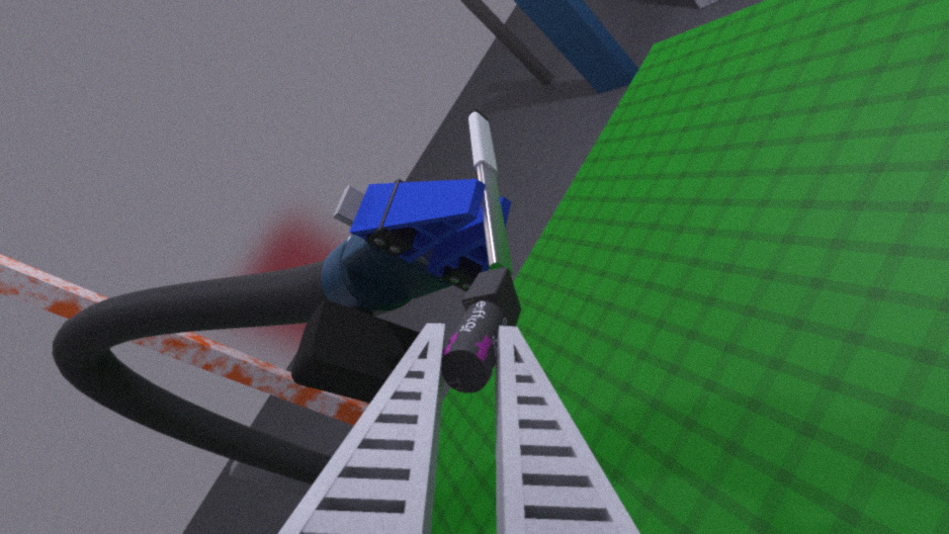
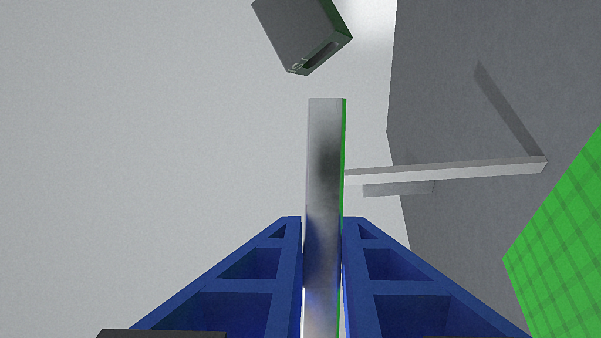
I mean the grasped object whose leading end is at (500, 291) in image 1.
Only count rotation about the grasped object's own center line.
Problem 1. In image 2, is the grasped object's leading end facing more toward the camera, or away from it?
toward
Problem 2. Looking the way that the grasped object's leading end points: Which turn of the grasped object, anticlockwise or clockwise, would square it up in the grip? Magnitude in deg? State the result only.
clockwise, 21°
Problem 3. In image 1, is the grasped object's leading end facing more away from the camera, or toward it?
away
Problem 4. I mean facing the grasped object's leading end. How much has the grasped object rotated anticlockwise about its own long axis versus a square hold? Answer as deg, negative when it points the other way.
-21
